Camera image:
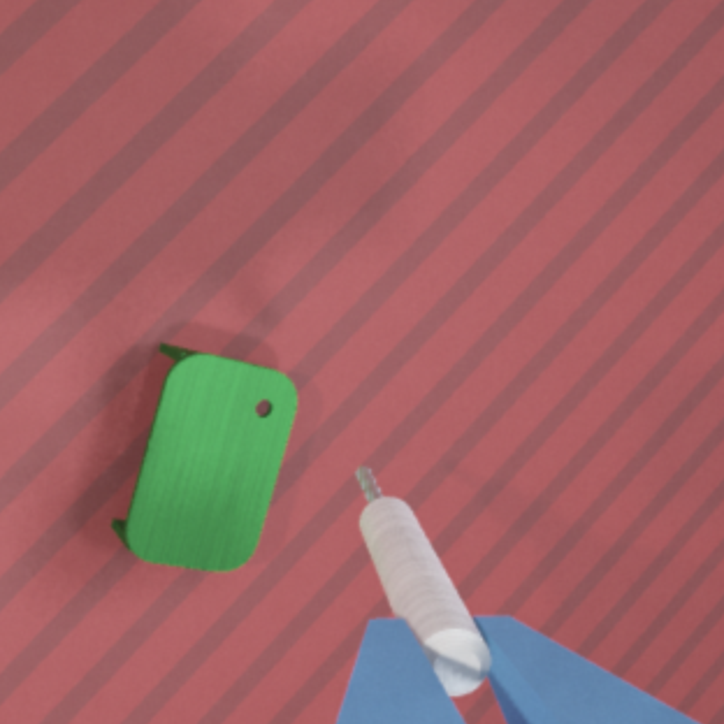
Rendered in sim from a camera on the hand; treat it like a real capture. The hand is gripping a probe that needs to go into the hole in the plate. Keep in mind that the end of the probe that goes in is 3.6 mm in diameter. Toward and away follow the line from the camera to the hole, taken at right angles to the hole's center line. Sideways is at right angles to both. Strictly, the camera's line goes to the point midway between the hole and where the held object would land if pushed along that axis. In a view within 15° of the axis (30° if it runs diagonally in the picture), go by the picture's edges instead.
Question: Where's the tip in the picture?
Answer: x=360, y=466
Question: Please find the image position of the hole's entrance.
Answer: x=264, y=408
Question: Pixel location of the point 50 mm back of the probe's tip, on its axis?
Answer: x=400, y=550
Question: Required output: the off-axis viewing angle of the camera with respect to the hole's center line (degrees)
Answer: 28 degrees
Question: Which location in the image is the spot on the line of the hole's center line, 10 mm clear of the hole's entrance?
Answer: x=277, y=416
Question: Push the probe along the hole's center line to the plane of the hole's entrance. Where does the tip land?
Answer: x=262, y=410
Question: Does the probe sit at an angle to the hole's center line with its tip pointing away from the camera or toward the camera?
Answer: Away
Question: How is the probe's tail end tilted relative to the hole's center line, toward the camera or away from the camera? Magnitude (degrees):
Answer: Toward, 18 degrees
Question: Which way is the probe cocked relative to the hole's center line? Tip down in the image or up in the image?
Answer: Up
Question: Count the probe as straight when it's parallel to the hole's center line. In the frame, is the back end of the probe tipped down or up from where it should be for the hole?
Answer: down
